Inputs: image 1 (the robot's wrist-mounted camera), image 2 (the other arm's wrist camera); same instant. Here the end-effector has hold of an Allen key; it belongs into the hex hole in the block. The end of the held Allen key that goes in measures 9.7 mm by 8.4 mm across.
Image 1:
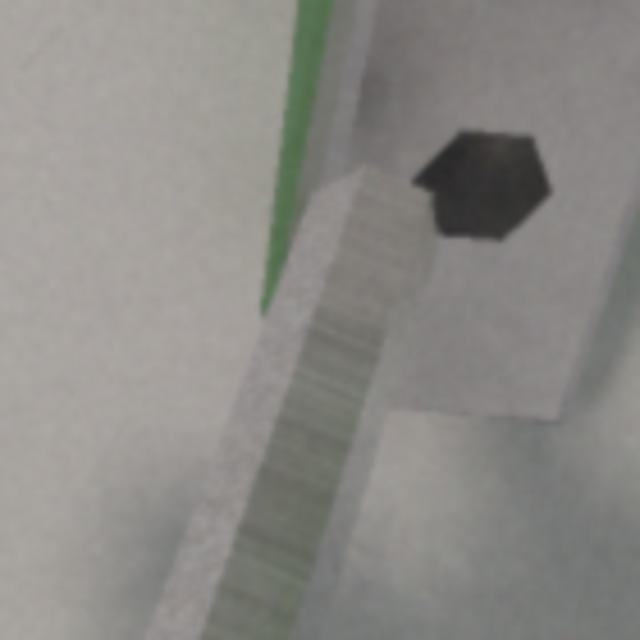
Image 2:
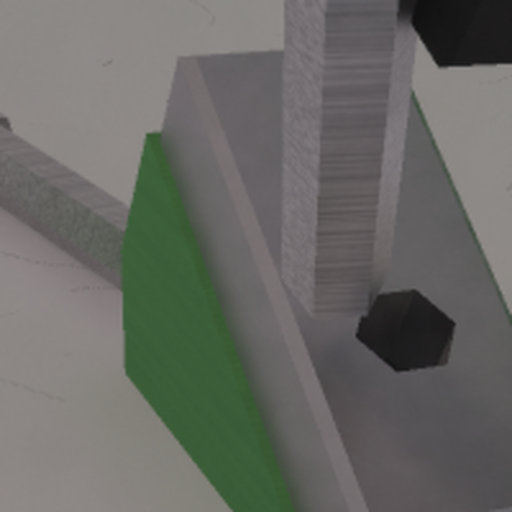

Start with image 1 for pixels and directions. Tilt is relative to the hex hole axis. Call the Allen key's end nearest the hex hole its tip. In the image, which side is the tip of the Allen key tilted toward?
Right

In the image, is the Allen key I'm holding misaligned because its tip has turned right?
Yes

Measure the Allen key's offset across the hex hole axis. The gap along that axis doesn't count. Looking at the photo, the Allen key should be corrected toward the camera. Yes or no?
No

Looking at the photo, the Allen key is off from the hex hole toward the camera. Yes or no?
Yes

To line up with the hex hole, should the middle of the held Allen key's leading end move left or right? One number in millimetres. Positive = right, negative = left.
7.6

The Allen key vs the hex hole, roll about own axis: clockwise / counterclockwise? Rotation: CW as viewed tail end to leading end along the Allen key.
Clockwise

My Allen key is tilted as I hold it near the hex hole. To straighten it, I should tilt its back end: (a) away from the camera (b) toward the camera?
b

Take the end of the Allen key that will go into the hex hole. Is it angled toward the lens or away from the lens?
Toward the lens

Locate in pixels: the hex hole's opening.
(482, 186)

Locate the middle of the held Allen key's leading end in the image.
(376, 217)

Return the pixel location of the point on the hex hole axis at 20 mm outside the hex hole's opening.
(512, 344)

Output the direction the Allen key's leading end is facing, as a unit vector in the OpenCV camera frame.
[0.35, -0.73, 0.59]

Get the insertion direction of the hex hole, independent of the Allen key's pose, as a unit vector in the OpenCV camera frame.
[0.11, -0.68, 0.73]

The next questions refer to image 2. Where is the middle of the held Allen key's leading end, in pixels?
(335, 278)

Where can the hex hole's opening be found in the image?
(406, 330)

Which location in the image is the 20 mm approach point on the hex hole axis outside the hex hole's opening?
(460, 198)

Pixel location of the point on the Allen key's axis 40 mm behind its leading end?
(350, 41)

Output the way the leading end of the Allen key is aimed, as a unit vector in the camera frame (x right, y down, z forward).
[-0.16, 0.35, 0.92]

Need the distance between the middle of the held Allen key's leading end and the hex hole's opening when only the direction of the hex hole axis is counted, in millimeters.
8.0 mm

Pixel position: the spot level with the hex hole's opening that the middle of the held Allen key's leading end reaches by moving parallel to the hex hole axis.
(317, 329)

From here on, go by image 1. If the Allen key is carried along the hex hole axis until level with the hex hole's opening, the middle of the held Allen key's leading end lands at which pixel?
(369, 159)
